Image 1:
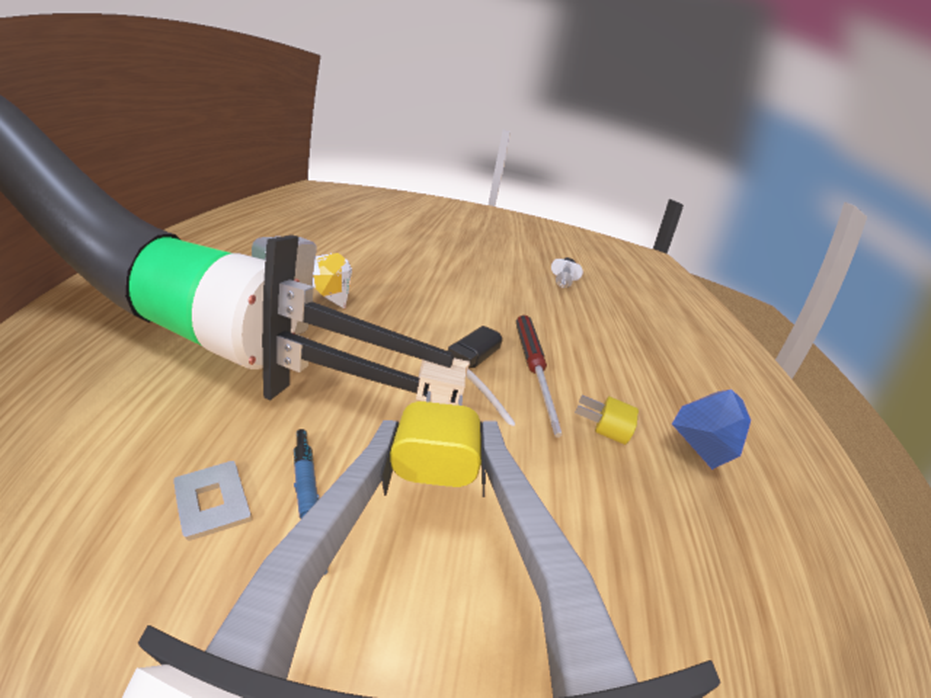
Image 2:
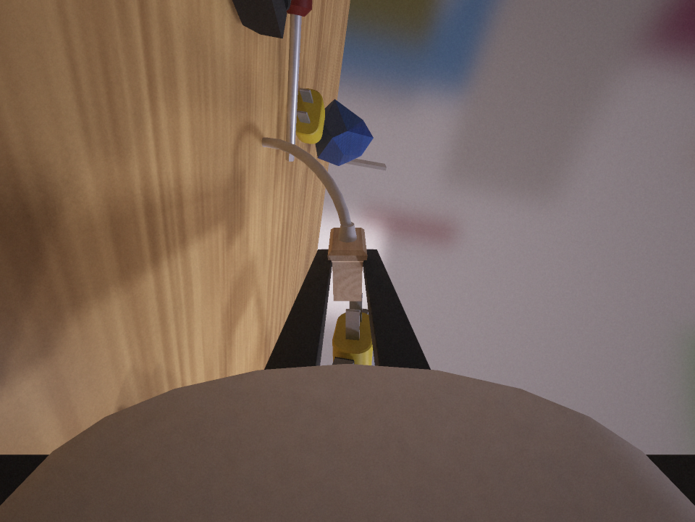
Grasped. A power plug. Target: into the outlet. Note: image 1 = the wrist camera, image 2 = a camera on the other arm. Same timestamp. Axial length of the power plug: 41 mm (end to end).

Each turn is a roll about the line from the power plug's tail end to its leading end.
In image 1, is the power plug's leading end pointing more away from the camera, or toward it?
Away
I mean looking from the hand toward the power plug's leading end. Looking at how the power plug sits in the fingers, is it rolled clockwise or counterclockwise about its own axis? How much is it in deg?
Clockwise, 6.5°
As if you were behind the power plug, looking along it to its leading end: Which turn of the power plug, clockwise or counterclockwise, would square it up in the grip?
Counterclockwise
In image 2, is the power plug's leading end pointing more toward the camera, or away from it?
Toward
